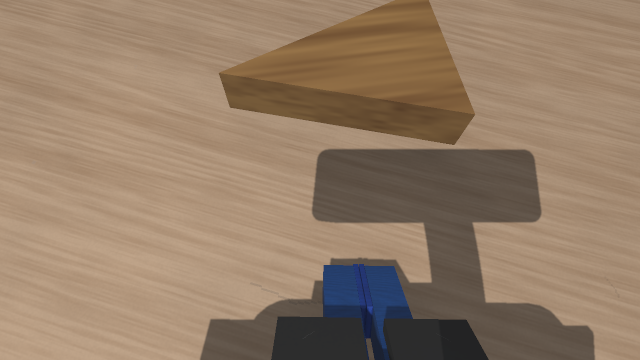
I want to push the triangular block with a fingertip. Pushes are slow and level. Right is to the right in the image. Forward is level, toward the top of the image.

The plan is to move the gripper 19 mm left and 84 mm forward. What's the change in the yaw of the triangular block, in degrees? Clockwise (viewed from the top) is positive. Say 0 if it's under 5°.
34
